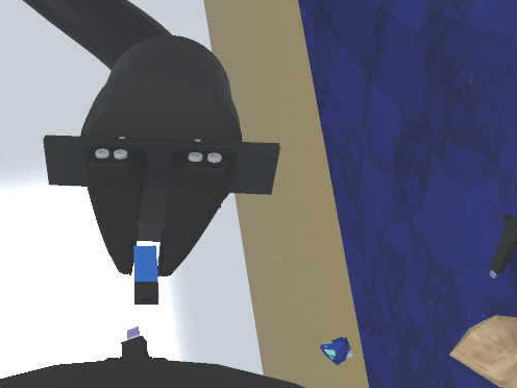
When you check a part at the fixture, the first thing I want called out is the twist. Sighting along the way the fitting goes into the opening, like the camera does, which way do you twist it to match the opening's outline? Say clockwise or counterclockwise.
clockwise

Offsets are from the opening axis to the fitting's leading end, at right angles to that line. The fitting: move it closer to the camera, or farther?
Farther

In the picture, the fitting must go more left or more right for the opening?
More right

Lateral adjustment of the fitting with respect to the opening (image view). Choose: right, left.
Right

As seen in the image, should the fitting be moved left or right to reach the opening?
Right

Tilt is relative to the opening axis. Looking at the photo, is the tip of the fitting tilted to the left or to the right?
To the left.
